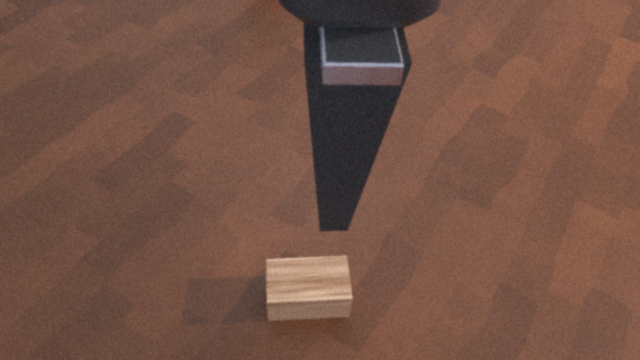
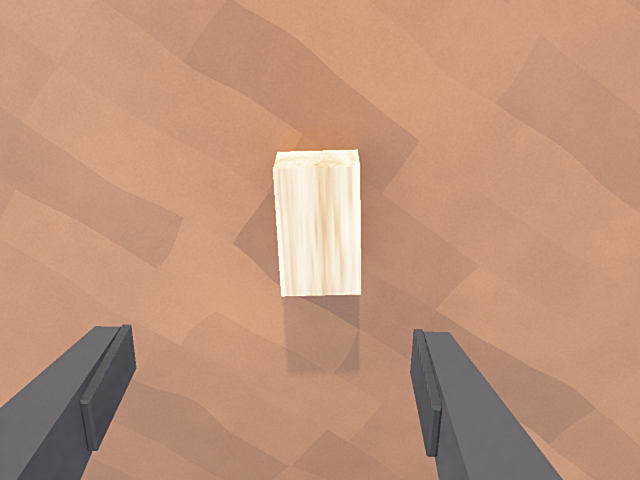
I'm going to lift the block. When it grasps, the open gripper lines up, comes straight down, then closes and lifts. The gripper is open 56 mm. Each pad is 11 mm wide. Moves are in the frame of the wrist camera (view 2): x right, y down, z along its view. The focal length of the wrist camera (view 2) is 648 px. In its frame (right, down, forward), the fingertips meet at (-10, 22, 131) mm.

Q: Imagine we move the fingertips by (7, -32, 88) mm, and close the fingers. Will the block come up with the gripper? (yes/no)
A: yes
